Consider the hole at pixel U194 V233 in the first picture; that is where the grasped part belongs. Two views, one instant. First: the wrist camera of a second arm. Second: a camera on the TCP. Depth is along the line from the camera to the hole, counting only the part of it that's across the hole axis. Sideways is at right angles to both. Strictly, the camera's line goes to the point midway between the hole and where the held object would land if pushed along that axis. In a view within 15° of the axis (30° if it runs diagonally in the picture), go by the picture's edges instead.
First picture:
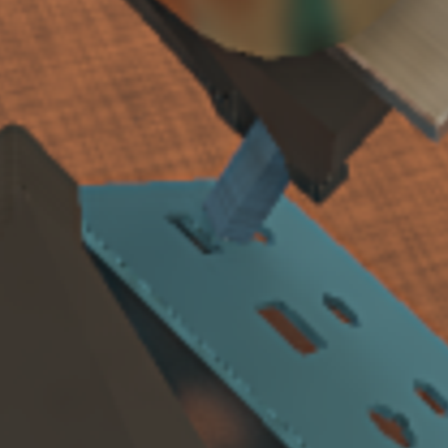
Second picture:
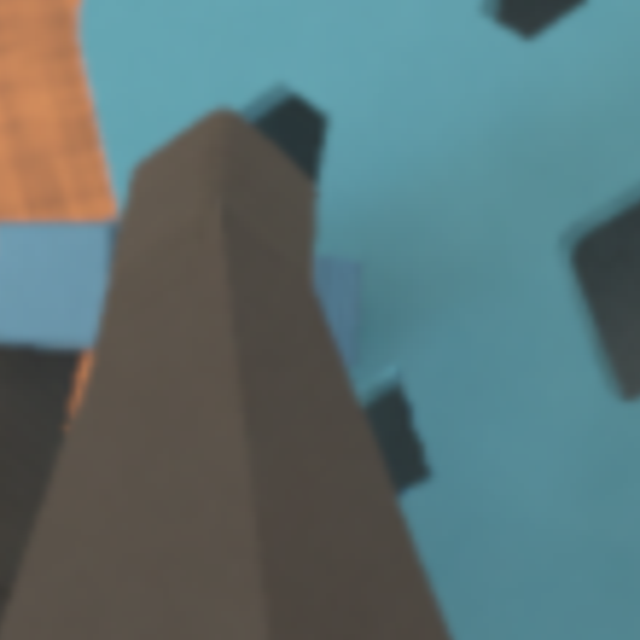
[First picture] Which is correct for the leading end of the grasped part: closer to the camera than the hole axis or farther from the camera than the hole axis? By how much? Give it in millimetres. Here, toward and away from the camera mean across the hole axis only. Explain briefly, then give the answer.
The first picture: leading end at [224, 225], hole at [194, 233]
The second picture: leading end at [304, 313], hole at [353, 456]
Let g be the gap along the axis, d the offset away from the first picture's camera, and s the offset to the right in the first picture
s ≈ 4.0 mm
In the first picture it looks 4.8 mm out along the axis: 0.94 g + 0.35 d = 4.8
In the second picture it looks -9.1 mm across the axis (down is positive): -0.53 d - 0.85 s = -9.1
Solving: g = 1.1 mm, d = 10.8 mm
So: farther, 10.8 mm

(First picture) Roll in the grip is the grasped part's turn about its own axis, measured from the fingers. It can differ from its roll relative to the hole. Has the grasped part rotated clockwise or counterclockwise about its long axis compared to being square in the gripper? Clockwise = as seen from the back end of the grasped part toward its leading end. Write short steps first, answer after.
Across its leading end, its midline runs from [211, 223] to [237, 228]
Square in the fingers, that would run from [215, 229] to [233, 222]
So it's rolled about 29° clockwise
So: clockwise

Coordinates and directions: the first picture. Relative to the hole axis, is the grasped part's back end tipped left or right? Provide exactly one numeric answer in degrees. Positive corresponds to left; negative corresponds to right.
+3

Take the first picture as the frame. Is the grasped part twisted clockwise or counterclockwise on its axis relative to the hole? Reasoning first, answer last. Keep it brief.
Across its leading end, its midline runs from [211, 223] to [237, 228]
Matched to the hole, that would run from [215, 229] to [233, 222]
So it's rolled about 29° clockwise
So: clockwise

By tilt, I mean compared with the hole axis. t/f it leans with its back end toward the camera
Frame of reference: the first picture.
true

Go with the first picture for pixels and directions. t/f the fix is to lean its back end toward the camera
false

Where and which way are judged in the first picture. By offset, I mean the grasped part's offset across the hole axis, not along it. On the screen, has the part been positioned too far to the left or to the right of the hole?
It has been positioned too far to the right.

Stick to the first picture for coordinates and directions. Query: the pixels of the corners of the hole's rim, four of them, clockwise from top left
[165, 215], [185, 213], [223, 249], [203, 253]

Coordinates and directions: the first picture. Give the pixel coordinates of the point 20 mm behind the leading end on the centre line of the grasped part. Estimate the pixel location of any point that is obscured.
[272, 151]

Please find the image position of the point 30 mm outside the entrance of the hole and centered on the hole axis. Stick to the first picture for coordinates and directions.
[282, 111]

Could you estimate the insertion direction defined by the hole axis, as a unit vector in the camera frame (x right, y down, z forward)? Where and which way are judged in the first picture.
[-0.50, 0.76, 0.41]

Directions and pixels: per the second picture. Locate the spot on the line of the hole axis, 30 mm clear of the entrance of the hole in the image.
[46, 372]

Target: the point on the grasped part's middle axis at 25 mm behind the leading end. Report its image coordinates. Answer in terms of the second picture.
[82, 286]

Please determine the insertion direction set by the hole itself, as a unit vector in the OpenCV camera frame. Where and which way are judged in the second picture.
[0.57, 0.31, 0.76]

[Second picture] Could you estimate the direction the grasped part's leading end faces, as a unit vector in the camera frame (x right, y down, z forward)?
[0.50, 0.17, 0.85]

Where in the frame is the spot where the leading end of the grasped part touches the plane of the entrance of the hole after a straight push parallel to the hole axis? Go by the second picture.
[314, 316]

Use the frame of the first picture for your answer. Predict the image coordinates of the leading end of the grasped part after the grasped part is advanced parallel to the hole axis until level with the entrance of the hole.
[221, 230]

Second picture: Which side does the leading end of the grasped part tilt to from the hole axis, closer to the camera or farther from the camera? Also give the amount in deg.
farther, 8°

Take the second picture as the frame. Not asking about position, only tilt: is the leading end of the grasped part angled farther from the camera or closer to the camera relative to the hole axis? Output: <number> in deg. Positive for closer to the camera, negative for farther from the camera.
-8
